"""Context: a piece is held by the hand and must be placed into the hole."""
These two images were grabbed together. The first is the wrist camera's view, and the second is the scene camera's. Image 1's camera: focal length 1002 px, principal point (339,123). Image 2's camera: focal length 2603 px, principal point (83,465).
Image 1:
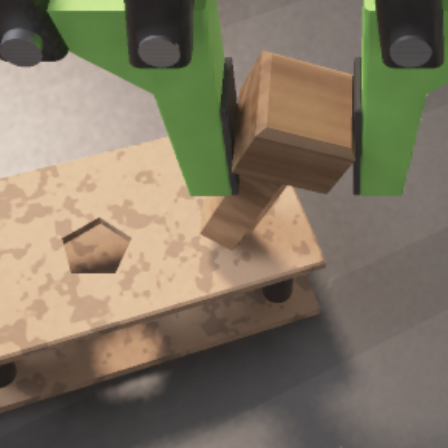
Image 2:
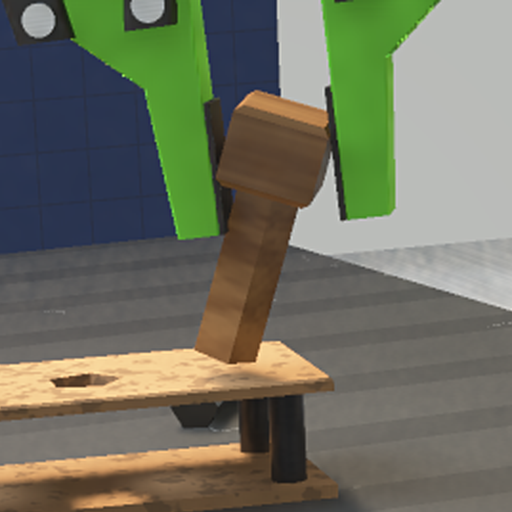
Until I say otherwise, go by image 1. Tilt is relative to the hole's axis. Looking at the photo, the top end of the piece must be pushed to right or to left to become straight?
left
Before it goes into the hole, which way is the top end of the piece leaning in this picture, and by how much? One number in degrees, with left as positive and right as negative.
-17°
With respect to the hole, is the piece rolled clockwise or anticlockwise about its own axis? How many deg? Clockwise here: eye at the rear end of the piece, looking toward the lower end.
21° clockwise
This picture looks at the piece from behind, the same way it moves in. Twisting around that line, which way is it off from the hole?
Clockwise.
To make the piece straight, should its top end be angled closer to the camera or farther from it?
It should be angled farther from the camera.
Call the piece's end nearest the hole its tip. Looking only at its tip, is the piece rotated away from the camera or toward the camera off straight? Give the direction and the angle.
Away from the camera, 8°
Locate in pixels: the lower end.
(225,222)
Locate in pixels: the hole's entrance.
(96,247)
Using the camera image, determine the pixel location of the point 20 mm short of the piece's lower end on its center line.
(269,159)
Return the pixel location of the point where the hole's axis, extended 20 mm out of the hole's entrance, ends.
(80,170)
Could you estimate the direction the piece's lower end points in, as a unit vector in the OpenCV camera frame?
[-0.39, 0.51, 0.77]
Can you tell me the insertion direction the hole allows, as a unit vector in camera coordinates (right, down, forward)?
[-0.09, 0.62, 0.78]
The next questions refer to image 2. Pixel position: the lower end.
(223,352)
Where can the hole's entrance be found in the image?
(84,380)
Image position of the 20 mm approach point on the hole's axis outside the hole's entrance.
(75,238)
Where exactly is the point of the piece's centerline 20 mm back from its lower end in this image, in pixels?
(260,217)
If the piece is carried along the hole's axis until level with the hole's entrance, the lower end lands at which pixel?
(224,373)
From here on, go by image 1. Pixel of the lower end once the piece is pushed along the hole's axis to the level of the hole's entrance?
(225,232)
